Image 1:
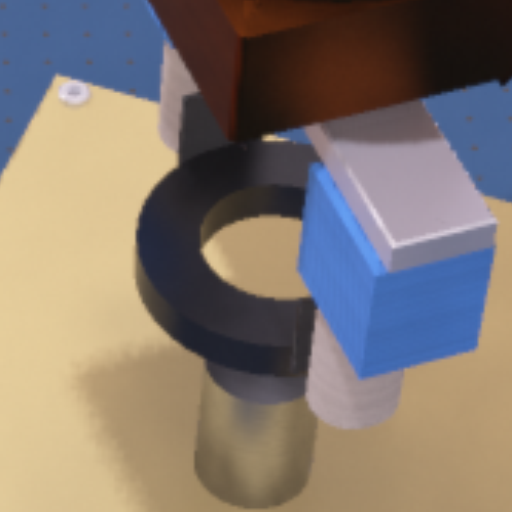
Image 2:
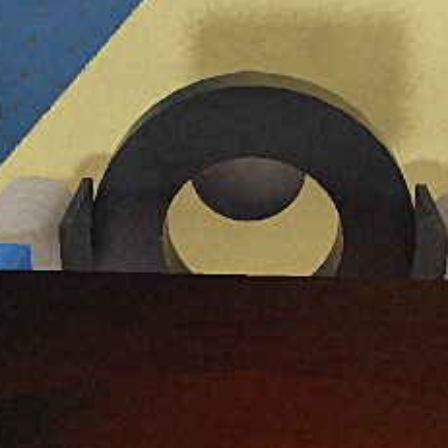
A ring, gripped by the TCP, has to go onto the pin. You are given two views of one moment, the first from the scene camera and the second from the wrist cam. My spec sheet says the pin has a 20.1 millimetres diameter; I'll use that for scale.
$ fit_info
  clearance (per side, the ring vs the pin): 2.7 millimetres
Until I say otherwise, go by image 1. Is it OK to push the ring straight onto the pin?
Yes. It's lined up and straight, so slide it straight on.
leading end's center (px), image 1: (275, 272)
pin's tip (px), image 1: (265, 359)
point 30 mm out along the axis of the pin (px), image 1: (280, 232)
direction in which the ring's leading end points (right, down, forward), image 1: [-0.04, 0.63, 0.78]
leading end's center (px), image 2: (252, 219)
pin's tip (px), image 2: (247, 167)
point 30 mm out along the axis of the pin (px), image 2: (244, 247)
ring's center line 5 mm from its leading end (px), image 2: (252, 234)
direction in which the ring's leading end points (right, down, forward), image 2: [0.04, -0.31, 0.95]
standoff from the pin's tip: 19.6 mm
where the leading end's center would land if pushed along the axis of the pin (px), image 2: (253, 171)
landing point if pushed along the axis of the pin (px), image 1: (266, 354)
